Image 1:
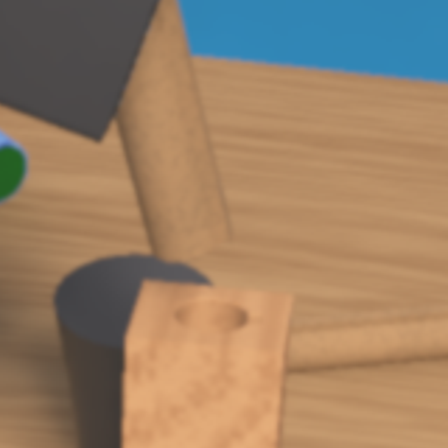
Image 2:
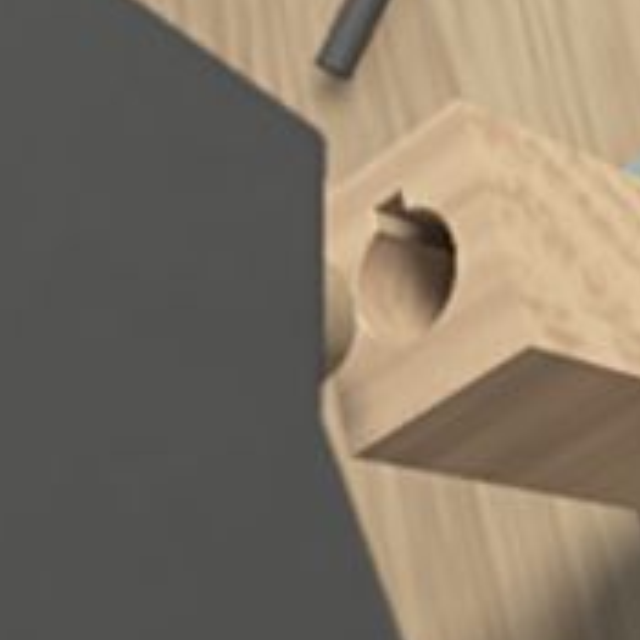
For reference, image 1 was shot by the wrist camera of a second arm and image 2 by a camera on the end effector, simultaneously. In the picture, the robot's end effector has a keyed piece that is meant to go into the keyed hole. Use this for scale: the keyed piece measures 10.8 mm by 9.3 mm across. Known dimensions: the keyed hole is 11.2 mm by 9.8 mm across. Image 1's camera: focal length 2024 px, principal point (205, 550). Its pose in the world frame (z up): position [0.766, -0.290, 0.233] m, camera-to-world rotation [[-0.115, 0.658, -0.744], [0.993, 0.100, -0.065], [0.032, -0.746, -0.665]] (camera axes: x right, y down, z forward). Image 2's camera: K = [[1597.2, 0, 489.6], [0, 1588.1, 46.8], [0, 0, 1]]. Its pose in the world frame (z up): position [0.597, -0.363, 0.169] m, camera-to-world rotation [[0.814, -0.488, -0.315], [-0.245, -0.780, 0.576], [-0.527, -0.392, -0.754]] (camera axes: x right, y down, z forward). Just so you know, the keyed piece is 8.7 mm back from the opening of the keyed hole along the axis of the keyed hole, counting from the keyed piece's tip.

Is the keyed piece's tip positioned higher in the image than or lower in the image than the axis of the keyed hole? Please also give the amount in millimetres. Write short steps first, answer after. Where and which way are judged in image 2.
Tip at (297, 321), keyed hole at (404, 274)
Gap along the axis ≈ 8.7 mm
Pushed straight in, it lands at (387, 345)
Its miss has a component of 72.5 px down in the image
Scale that way ≈ 14.37 px/mm
Offset = 72.5 / 14.37 = 5.0 mm
Answer: Lower, 5.0 mm
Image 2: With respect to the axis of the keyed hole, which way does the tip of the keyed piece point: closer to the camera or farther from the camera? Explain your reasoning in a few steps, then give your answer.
Tip at (297, 321)
10 mm back along its center line: (213, 308)
If it were straight, that would be at (179, 290)
The difference has a component of 31.2 px closer to the camera
At about 10.05 px/mm, that's 31.2 / 10.05 = 3.1 mm
Its rear end leans asin(3.1 / 10) = 18° that way, so its tip points farther from the camera
Answer: Farther
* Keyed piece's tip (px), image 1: (185, 241)
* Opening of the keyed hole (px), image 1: (211, 315)
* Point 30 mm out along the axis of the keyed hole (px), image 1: (224, 93)
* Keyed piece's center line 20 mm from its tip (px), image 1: (151, 109)
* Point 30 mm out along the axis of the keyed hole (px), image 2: (48, 164)
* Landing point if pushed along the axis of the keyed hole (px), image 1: (183, 302)
